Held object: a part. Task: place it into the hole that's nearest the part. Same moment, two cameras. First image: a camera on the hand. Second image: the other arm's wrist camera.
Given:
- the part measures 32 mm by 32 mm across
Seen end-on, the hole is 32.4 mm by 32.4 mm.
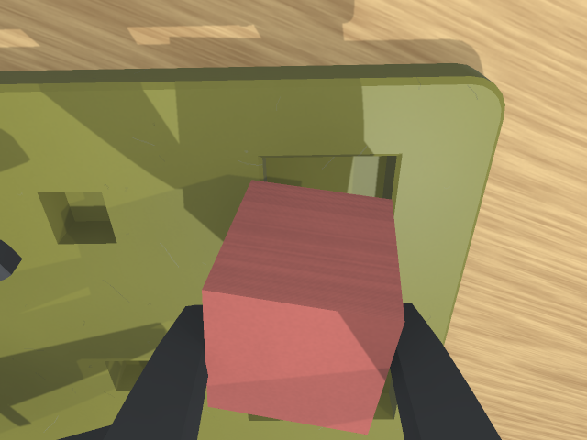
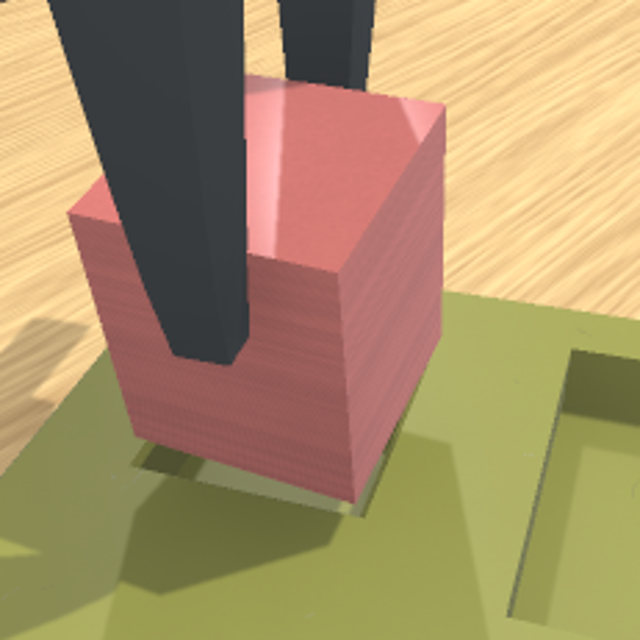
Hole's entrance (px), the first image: [327, 215]
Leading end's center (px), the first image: [313, 245]
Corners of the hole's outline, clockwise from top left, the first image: [262, 159], [397, 157], [384, 262], [268, 264]
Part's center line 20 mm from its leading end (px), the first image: [304, 303]
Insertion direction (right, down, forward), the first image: [0.00, -0.56, 0.83]
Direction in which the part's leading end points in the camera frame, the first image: [0.13, -0.55, 0.82]
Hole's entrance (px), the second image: [285, 413]
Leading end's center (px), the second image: [292, 385]
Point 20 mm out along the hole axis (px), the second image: [278, 298]
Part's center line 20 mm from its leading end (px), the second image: [277, 272]
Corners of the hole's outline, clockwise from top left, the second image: [226, 333], [420, 367], [359, 511], [138, 462]
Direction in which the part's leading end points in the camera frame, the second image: [0.09, 0.68, 0.72]
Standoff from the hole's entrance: 9.0 mm
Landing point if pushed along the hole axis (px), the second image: [295, 434]
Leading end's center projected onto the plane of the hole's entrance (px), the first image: [312, 224]

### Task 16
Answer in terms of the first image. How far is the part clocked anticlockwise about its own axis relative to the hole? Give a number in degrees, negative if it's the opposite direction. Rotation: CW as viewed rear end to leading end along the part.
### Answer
-6

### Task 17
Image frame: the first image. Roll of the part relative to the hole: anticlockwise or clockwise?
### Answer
Clockwise

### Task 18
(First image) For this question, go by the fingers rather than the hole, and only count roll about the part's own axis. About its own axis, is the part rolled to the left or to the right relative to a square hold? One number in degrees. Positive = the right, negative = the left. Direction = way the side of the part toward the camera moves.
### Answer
6

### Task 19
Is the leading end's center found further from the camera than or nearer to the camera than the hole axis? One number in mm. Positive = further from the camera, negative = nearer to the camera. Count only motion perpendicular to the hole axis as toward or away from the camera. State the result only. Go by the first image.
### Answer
2.5

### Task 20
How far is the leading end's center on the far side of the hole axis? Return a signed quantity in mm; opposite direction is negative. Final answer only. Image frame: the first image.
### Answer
2.5

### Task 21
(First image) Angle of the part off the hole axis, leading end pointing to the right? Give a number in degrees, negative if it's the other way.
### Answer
8

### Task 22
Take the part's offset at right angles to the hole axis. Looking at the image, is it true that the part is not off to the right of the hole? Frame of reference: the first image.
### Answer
Yes

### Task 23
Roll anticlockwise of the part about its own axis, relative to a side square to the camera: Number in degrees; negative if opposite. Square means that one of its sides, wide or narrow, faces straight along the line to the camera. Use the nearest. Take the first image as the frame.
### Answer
1

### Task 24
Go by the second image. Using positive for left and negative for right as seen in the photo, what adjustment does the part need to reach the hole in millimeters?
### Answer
+1.2 mm

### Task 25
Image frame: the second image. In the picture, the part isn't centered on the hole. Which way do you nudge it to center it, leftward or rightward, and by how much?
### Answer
Leftward, 1.2 mm
